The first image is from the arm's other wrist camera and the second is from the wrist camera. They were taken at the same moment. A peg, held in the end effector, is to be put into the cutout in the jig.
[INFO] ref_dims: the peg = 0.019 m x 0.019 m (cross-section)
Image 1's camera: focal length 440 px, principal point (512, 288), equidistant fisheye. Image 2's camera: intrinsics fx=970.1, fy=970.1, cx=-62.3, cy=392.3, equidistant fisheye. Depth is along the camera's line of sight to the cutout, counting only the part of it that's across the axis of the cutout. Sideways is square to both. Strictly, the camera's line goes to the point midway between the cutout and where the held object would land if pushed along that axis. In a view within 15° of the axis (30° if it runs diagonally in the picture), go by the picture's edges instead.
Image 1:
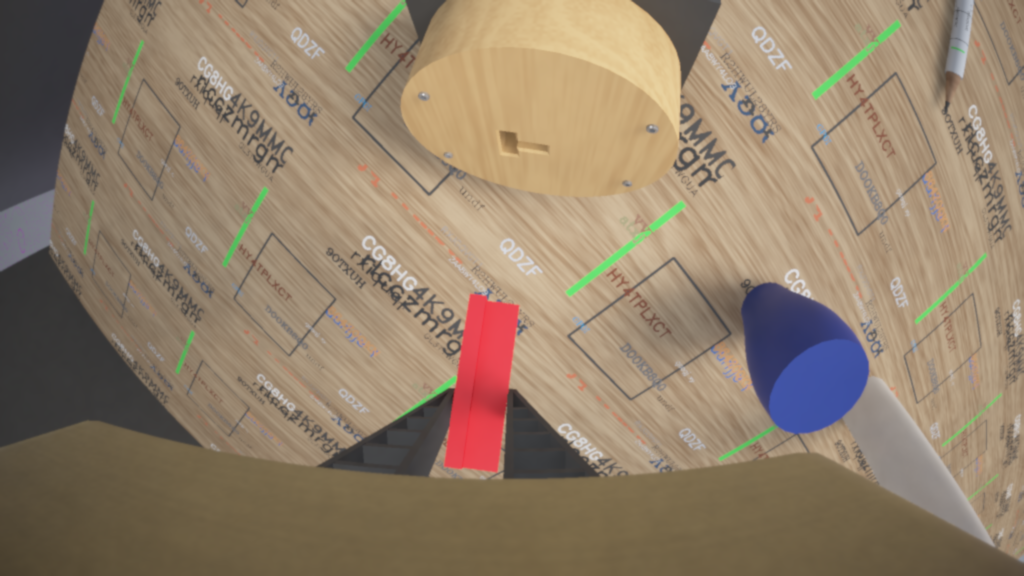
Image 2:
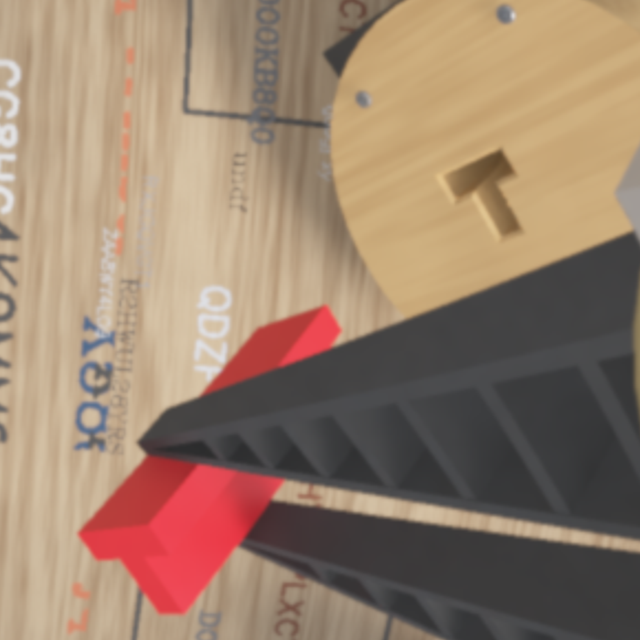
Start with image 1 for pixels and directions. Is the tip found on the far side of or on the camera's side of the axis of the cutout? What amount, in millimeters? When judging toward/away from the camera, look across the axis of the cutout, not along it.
Far side, 12.1 mm
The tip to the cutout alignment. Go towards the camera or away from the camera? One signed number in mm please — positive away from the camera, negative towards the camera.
-12.1
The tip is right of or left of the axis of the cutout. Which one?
Right
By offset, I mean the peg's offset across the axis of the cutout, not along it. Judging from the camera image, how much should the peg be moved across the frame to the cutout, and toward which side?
1.6 mm toward the left
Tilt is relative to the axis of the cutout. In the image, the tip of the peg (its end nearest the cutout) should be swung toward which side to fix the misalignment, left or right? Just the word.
right
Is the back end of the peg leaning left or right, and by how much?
Right, 3°
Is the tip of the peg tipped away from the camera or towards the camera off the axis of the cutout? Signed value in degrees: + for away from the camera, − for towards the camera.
8
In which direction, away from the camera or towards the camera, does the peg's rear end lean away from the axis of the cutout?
Towards
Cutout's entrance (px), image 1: (523, 146)
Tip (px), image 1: (495, 303)
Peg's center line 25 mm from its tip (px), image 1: (486, 366)
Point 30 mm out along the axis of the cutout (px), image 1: (509, 214)
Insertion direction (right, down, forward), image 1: [0.19, -0.97, 0.16]
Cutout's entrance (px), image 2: (489, 199)
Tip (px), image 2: (314, 354)
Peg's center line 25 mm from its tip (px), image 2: (257, 429)
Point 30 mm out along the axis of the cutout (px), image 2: (433, 260)
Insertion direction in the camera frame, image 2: [0.75, -0.55, 0.36]
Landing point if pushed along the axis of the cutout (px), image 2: (453, 215)
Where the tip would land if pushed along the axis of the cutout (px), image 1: (524, 160)
